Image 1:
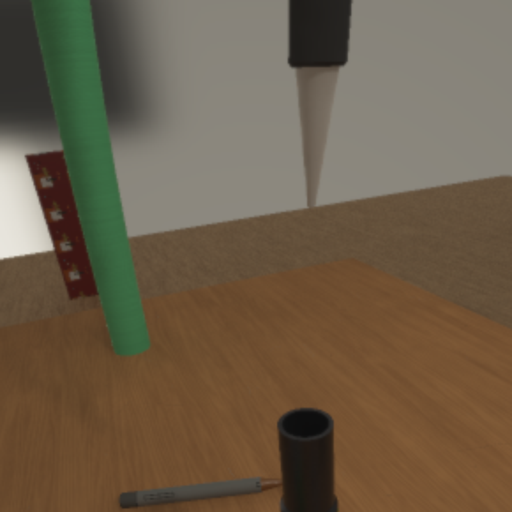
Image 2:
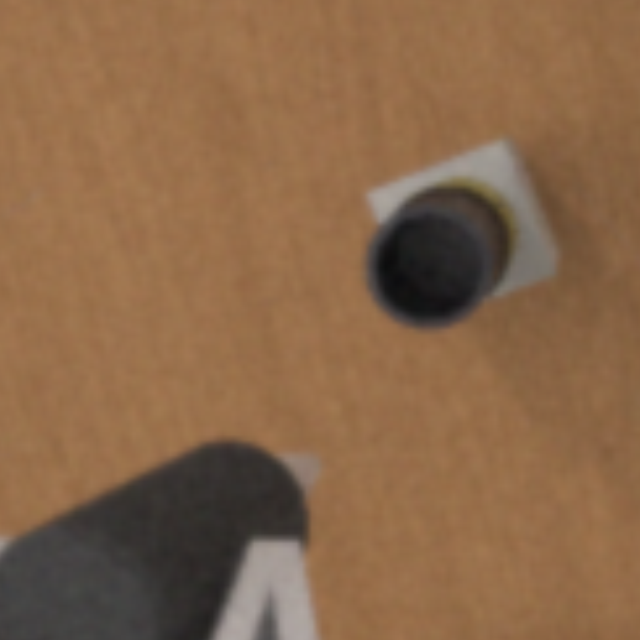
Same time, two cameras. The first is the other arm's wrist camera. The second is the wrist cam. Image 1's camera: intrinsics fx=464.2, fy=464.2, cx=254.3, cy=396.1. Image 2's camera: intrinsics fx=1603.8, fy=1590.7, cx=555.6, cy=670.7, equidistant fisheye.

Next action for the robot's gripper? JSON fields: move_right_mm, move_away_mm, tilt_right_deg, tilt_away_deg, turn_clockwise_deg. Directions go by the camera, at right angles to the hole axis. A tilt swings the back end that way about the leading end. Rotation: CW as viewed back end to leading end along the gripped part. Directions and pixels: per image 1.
{"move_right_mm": -4.5, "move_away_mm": -18.0, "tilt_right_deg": -4, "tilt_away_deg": 3, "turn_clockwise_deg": 0}
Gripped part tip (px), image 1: [311, 206]
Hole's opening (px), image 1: [305, 423]
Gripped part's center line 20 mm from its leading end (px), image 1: [314, 133]
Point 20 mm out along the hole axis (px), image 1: [303, 374]
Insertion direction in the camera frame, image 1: [0.09, 0.85, 0.52]
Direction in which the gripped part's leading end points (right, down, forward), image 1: [0.02, 0.82, 0.57]
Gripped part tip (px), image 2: [311, 463]
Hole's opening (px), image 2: [428, 267]
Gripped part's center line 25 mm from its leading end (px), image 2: [259, 500]
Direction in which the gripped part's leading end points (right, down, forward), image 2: [0.07, -0.28, 0.96]
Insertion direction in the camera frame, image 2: [0.01, -0.34, 0.94]
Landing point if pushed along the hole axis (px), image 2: [379, 371]
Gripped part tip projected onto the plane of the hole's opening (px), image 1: [316, 396]

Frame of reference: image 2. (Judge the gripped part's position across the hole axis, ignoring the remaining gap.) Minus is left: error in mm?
-8.1 mm

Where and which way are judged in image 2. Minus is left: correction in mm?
8.1 mm

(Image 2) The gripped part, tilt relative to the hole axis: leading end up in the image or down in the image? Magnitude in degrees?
4° down

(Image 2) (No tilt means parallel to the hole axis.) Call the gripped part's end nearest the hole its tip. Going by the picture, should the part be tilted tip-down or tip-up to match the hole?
tip-up

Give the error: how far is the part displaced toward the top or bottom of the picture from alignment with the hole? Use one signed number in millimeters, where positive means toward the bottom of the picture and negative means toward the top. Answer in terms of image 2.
+16.7 mm

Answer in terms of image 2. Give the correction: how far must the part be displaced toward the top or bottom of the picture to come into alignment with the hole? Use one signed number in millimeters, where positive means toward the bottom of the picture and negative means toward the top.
-16.7 mm
